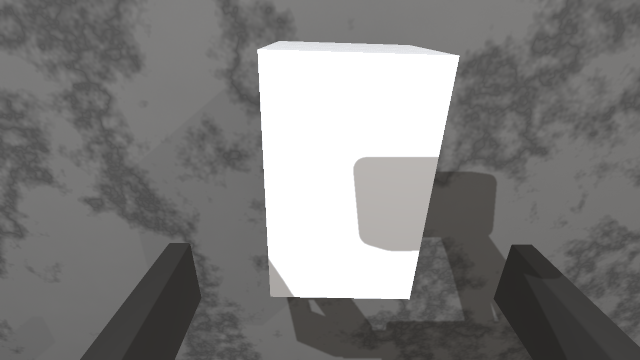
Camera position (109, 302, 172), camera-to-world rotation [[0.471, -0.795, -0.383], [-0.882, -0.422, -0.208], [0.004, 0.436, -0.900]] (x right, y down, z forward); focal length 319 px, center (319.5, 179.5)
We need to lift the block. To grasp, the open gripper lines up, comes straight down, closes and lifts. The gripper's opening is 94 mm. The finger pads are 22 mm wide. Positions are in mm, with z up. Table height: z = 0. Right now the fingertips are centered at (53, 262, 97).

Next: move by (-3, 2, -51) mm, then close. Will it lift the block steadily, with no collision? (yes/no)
yes
